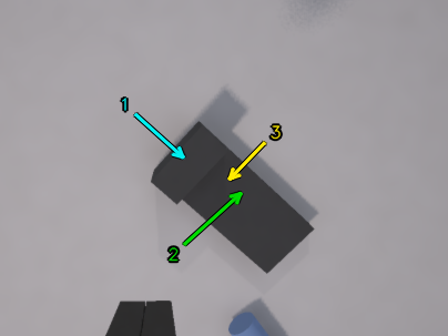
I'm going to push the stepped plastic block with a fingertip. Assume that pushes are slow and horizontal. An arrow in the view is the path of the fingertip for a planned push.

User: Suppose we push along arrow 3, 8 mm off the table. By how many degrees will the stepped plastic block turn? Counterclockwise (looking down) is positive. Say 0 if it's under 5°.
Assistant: 0
